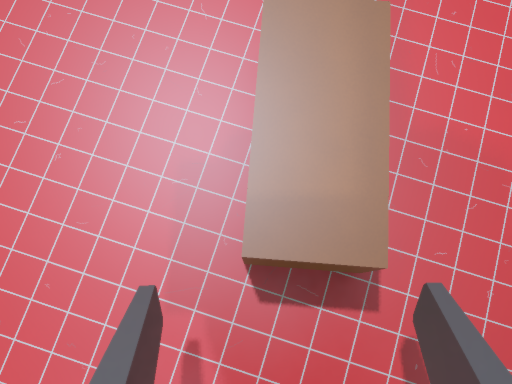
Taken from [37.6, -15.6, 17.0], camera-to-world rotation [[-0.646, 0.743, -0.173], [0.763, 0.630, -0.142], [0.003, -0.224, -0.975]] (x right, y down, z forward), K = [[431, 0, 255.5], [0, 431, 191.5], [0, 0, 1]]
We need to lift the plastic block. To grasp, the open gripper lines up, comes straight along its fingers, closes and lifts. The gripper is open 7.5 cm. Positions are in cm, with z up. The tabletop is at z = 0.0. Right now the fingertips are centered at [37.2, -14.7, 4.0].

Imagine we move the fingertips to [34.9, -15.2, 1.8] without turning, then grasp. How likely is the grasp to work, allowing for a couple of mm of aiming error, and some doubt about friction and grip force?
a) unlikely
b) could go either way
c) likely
c

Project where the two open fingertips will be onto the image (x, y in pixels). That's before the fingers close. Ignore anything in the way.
[207, 242] and [420, 240]

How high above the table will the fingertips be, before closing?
1.8 cm

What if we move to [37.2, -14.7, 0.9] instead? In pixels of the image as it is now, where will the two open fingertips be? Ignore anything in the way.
[178, 300] and [385, 298]

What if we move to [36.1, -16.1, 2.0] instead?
[163, 248] and [380, 246]

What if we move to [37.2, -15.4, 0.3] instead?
[167, 287] and [366, 285]

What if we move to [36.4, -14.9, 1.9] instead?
[184, 279] and [403, 277]

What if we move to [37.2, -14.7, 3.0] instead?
[166, 301] and [406, 299]

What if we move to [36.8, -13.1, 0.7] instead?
[220, 321] and [427, 319]
